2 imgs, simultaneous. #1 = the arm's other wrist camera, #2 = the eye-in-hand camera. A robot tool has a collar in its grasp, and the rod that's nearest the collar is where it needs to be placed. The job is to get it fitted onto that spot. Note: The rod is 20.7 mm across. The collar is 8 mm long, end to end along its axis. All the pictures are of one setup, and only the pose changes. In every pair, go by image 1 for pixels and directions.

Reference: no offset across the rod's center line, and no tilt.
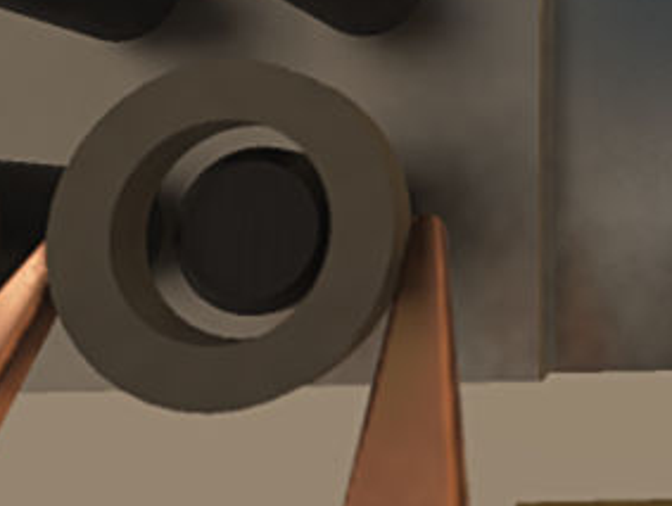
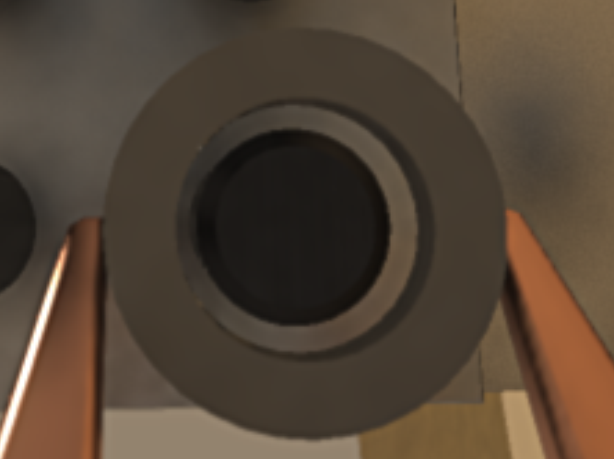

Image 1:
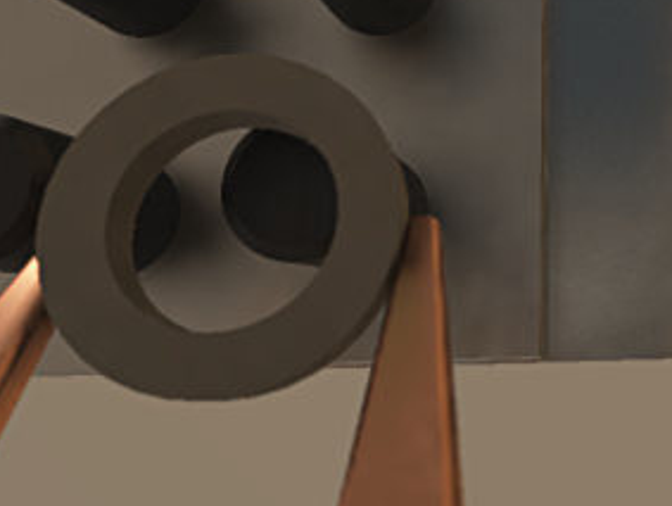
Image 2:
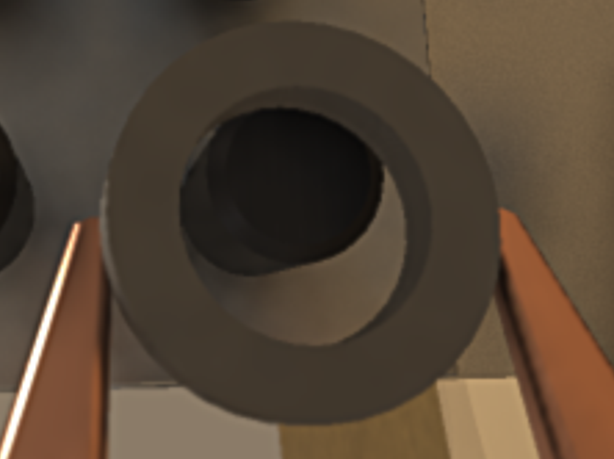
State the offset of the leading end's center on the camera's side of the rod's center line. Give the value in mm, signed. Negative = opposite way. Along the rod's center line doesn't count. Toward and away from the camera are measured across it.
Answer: -1

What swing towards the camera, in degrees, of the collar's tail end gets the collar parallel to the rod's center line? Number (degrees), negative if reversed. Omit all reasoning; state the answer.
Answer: -2

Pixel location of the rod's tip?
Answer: (295, 182)

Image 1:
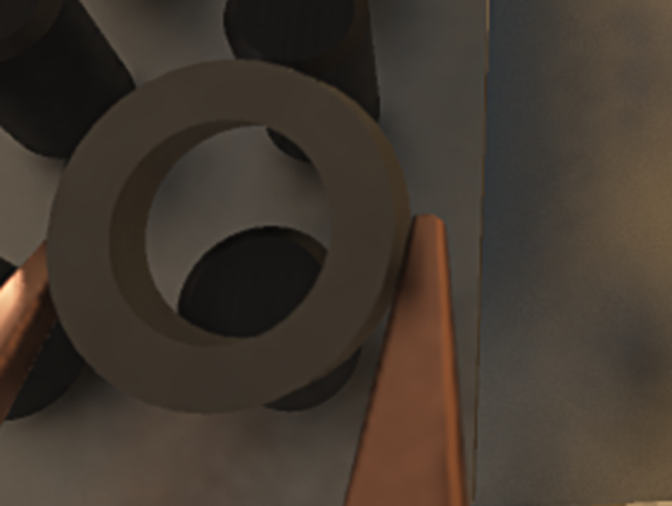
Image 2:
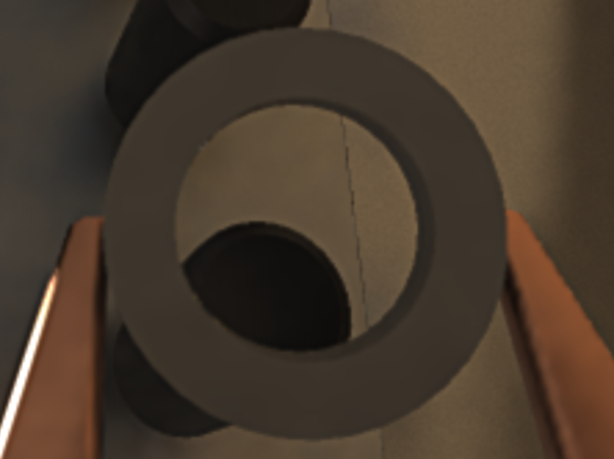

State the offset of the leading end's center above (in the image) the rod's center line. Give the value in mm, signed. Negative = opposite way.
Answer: 6

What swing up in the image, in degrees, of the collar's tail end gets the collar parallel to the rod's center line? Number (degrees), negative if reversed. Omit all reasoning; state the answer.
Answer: 15

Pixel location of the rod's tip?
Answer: (260, 300)
